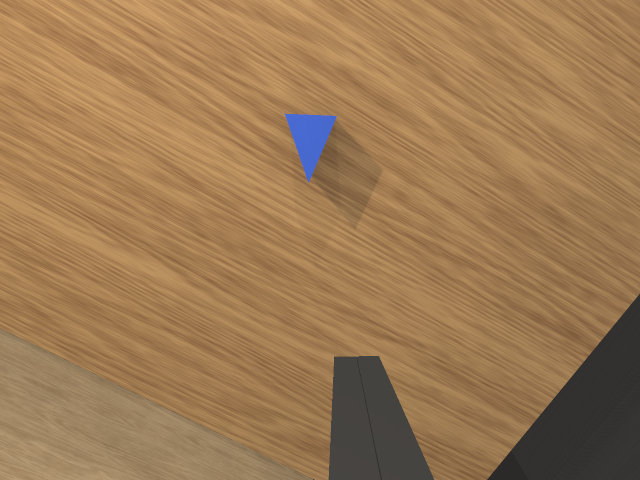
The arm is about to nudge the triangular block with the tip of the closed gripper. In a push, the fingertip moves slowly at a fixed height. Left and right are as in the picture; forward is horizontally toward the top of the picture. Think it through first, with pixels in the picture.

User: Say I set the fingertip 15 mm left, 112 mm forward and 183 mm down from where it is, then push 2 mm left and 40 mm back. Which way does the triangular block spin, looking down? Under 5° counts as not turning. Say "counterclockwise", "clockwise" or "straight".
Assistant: Center of mass: [310, 137]
Path: [313, 65] to [311, 129]
The line of the push goes through the center of mass.
That leaves almost no lever to turn it.
Answer: straight
